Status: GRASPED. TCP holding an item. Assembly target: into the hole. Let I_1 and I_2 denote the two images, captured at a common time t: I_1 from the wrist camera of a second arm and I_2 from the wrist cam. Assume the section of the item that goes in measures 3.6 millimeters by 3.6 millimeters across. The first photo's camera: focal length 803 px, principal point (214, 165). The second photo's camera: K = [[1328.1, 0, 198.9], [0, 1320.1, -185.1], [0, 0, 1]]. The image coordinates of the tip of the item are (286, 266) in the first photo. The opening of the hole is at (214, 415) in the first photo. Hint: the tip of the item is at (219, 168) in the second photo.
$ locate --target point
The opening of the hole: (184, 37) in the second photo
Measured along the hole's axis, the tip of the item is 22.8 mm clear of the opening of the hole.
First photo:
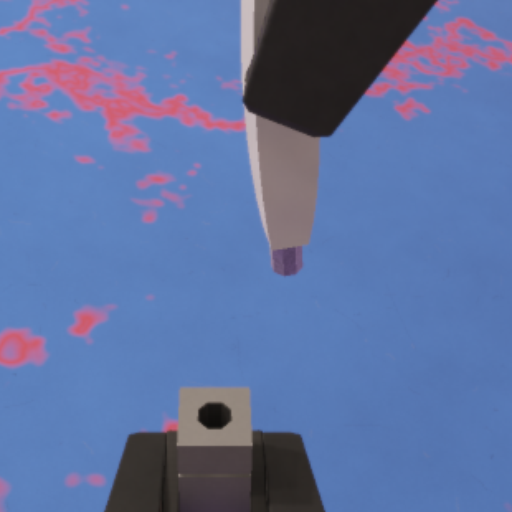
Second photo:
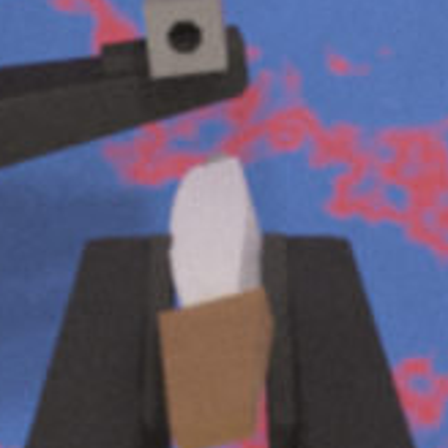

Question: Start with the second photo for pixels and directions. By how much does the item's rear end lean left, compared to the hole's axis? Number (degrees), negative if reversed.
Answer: 1
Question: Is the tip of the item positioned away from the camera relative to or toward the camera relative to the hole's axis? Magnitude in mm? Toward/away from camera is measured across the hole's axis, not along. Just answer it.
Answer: 8 mm away
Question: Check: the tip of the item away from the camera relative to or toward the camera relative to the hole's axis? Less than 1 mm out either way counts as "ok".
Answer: Away
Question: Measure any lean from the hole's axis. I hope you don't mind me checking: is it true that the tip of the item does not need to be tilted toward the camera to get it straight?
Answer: No
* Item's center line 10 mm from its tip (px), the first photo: (284, 199)
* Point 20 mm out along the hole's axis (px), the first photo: (214, 302)
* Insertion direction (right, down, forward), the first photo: [0.00, 0.84, 0.54]
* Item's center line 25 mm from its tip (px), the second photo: (217, 252)
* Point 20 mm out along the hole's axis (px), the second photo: (181, 88)
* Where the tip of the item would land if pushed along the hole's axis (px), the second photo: (218, 99)
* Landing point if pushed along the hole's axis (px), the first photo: (278, 395)
